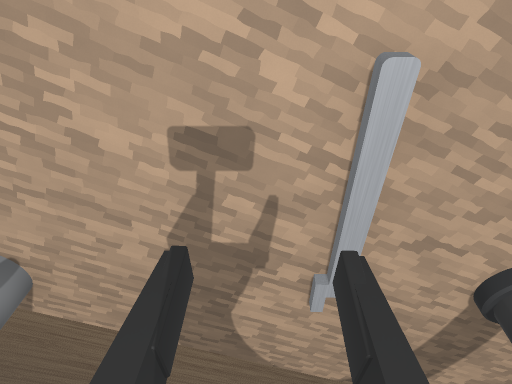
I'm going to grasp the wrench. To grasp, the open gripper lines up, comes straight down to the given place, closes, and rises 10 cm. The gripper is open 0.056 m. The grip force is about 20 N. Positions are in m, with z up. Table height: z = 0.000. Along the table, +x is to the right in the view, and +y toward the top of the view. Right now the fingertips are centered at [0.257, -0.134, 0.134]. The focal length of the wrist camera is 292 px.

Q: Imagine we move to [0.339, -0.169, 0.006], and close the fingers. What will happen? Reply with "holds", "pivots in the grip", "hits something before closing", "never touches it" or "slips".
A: pivots in the grip

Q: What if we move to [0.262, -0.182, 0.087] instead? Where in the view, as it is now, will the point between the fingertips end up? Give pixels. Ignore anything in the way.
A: [272, 254]

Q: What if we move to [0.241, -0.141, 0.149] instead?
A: [219, 309]

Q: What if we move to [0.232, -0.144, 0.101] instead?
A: [213, 222]
